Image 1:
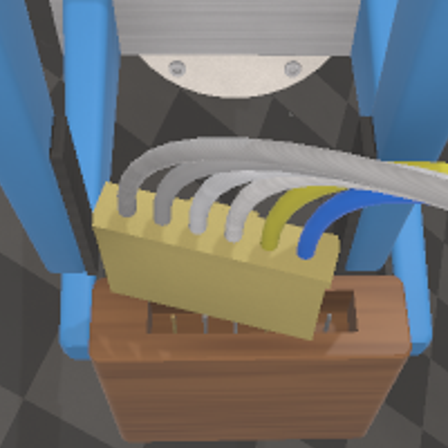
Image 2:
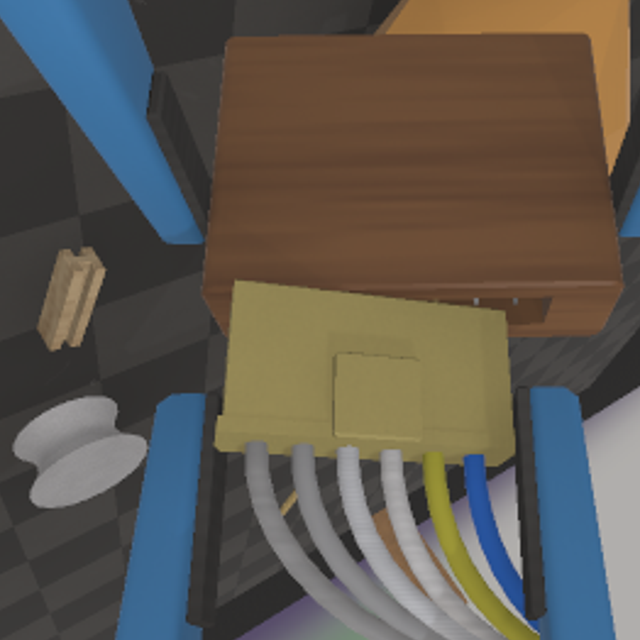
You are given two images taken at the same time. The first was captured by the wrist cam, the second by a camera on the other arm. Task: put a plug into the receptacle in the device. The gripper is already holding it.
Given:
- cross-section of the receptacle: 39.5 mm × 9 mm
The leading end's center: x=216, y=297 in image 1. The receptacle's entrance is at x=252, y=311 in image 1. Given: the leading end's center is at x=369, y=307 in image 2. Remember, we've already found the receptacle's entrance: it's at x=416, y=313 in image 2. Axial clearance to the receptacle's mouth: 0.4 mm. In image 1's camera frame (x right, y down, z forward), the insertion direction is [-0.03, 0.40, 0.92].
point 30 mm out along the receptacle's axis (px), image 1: x=260, y=214
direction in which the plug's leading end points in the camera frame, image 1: [-0.03, 0.40, 0.92]
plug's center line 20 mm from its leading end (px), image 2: x=369, y=439
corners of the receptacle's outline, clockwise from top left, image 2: x=278, y=302, x=552, y=297, x=543, y=324, x=288, y=328
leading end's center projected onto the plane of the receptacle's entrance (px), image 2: x=369, y=305
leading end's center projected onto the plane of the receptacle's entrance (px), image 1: x=216, y=298

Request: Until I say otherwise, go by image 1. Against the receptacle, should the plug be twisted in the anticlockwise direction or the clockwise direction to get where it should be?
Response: anticlockwise

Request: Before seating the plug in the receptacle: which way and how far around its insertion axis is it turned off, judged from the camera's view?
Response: clockwise 16.2°

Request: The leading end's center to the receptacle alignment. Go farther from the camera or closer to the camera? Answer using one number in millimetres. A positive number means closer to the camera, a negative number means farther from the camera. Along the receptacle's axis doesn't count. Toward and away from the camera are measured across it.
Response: 2.6

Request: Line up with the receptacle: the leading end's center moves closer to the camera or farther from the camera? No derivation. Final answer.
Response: closer

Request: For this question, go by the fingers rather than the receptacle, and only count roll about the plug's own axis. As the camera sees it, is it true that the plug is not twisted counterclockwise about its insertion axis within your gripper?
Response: Yes

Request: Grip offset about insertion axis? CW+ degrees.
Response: +16.2°

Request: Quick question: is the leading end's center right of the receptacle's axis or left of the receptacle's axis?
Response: left

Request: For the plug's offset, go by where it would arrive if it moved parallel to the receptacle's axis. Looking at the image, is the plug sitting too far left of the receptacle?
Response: Yes

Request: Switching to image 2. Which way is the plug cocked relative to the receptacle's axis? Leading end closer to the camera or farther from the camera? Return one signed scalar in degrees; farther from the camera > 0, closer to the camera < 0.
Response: 0.0
